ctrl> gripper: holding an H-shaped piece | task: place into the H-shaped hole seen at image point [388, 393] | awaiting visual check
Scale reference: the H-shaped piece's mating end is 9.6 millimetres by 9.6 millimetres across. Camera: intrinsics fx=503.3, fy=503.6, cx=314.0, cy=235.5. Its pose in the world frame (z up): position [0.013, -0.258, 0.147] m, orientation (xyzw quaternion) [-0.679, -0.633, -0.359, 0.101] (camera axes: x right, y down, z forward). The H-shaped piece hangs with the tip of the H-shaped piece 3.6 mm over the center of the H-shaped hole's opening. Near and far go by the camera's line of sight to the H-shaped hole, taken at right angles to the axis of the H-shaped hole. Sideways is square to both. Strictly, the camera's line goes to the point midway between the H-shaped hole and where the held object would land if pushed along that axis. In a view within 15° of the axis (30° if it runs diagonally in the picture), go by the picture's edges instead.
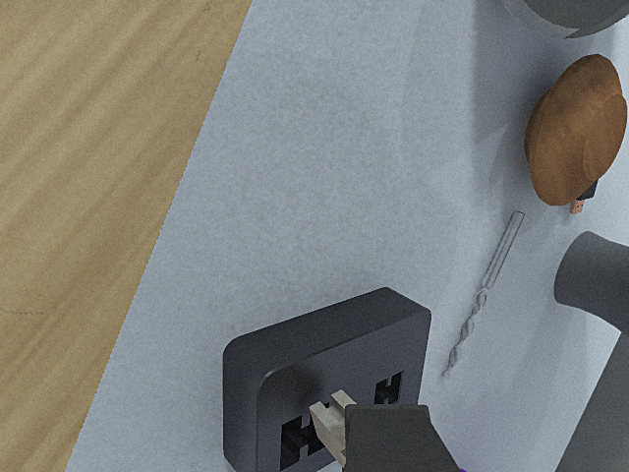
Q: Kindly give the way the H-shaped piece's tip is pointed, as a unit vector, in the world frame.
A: [0.14, 0.20, -0.97]

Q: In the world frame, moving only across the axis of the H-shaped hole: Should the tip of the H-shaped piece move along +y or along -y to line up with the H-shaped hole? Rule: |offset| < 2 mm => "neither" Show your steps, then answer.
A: Move toward the bottom of the picture ≈ -14.2 mm, along [0.67, -0.74, 0.00]
Move to the far side ≈ 24.1 mm, along [0.74, 0.67, 0.00]
y: -14.2 × -0.74 + 24.1 × 0.67 = 26.7 mm
=> +y

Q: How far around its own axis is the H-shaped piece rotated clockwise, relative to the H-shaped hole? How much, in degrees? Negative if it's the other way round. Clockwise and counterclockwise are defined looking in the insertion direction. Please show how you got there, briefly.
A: Across its tip, its midline runs from (312, 421) to (344, 403)
Matched to the H-shaped hole, that would run from (312, 417) to (345, 407)
So it's rolled about 14° counterclockwise
=> -14

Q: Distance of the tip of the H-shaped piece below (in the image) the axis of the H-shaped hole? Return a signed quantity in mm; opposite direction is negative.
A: 14.2

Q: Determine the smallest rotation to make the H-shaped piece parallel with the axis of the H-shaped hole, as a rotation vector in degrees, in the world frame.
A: [-11, 8, 0]

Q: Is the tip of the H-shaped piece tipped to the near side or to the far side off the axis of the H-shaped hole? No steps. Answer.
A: far side

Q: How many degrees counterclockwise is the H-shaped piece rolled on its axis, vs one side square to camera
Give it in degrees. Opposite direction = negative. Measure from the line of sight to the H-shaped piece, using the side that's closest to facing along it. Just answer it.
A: -22

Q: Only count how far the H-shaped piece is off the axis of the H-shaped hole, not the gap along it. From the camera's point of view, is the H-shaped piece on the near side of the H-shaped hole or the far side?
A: The near side.

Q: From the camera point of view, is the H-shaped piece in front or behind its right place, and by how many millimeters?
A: In front, 24.1 mm

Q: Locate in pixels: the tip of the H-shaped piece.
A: (328, 412)

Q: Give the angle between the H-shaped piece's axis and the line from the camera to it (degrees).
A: 43°

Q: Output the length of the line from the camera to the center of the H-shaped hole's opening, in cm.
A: 15.9 cm

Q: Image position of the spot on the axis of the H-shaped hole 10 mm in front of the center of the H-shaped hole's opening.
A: (413, 412)

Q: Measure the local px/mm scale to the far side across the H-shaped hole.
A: 1.8

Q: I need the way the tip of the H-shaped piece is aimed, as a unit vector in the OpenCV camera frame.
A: [-0.45, -0.21, 0.87]

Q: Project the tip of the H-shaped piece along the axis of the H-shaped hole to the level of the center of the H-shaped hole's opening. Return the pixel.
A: (320, 404)

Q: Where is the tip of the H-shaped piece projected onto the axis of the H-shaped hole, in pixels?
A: (397, 399)

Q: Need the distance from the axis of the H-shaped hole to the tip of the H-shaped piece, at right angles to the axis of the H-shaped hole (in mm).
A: 28.0 mm
